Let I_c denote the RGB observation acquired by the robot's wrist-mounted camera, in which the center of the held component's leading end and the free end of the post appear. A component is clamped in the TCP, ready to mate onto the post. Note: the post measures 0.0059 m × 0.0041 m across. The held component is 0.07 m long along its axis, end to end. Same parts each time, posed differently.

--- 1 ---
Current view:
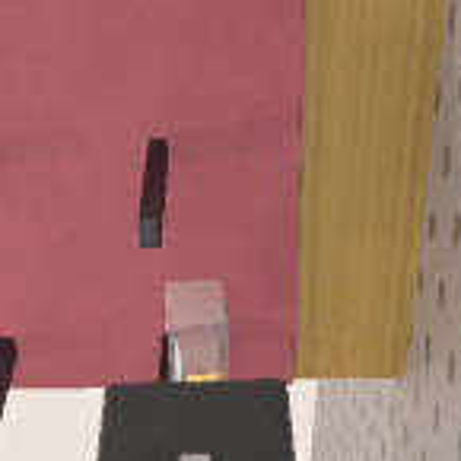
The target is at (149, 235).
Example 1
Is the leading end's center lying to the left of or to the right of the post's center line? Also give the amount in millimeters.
9 mm right
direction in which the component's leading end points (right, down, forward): [-0.05, -0.63, 0.77]

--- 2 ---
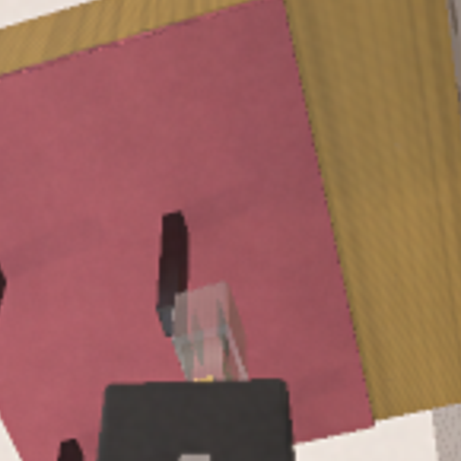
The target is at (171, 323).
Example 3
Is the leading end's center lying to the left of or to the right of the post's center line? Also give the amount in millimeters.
7 mm right
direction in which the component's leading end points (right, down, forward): [0.01, -0.62, 0.78]

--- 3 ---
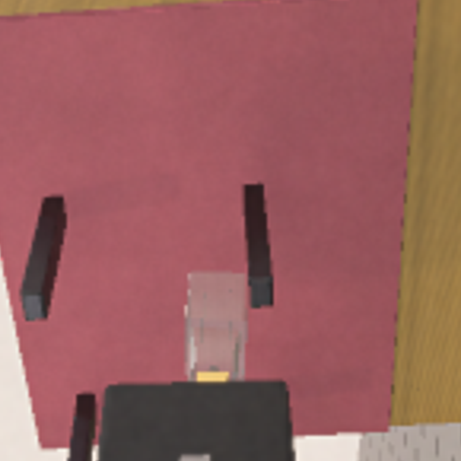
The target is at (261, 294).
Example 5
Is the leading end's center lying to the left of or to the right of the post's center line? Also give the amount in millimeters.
8 mm left
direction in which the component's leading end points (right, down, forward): [0.04, -0.66, 0.75]

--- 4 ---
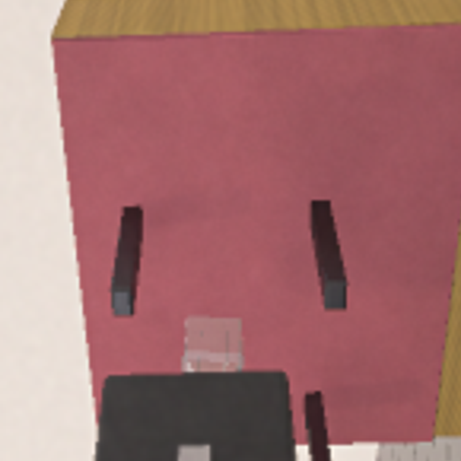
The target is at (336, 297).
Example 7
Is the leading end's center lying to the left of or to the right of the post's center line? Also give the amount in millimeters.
23 mm left
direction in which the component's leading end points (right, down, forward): [0.02, -0.53, 0.85]

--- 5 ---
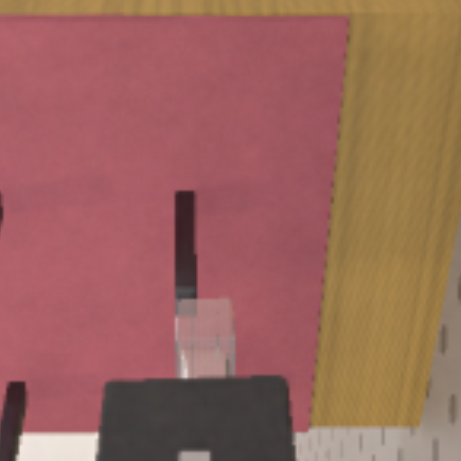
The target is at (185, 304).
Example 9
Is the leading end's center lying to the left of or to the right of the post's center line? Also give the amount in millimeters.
3 mm right
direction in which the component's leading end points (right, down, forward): [-0.01, -0.59, 0.81]

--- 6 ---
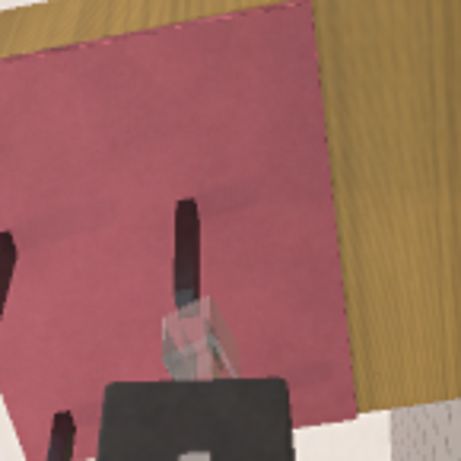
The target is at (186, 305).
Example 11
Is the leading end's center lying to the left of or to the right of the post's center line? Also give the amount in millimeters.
2 mm right
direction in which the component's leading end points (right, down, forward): [-0.03, -0.58, 0.82]

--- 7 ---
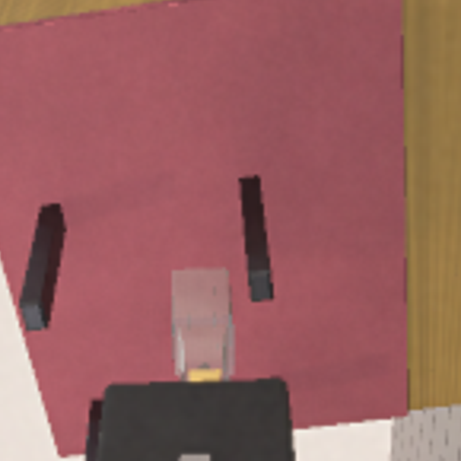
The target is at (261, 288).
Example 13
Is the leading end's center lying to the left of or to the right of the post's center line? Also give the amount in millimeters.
10 mm left
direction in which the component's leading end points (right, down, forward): [-0.03, -0.67, 0.74]

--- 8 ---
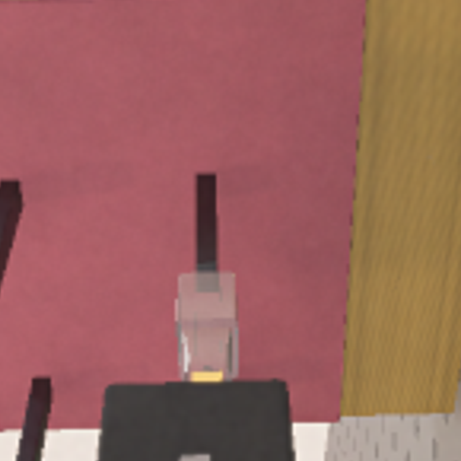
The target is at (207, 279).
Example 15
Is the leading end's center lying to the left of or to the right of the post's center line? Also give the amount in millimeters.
0 mm
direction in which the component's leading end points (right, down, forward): [0.00, -0.66, 0.75]
